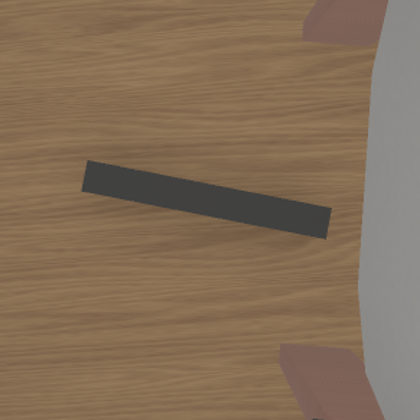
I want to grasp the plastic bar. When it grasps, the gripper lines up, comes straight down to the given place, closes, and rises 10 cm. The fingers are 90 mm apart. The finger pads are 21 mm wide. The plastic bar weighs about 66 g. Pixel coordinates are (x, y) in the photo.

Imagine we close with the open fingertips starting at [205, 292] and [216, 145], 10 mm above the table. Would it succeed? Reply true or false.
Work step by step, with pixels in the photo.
Way in: clear.
The fingers overlap it by 17 mm from their tips.
Width at the pads: 18 mm
Once gripped, the pads press on it head-on.
Weight: about 66 g
Center of mass: [205, 199], 5 mm horizontally from the middle of where it's gripped
The pads can hold that.
Answer: true
